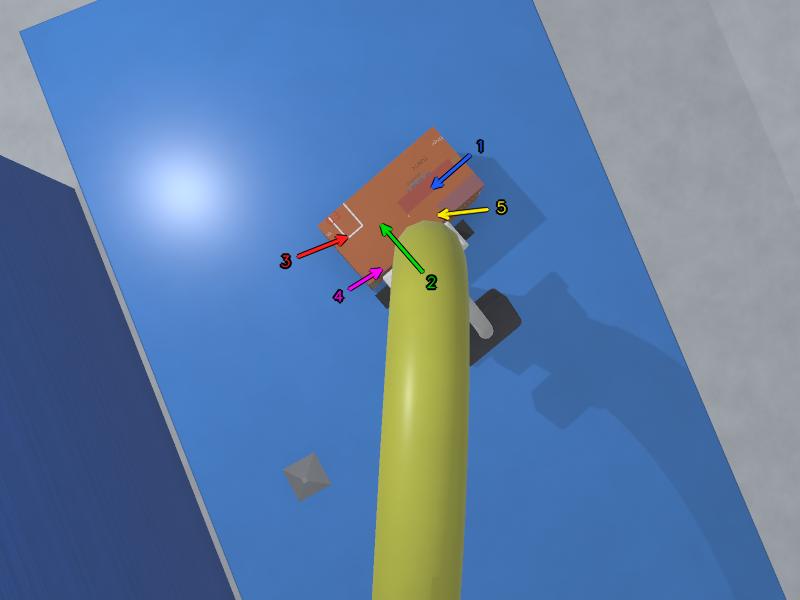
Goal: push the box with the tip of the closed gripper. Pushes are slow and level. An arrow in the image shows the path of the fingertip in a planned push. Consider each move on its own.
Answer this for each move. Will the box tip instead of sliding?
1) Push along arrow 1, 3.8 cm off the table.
No
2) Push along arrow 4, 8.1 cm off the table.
No
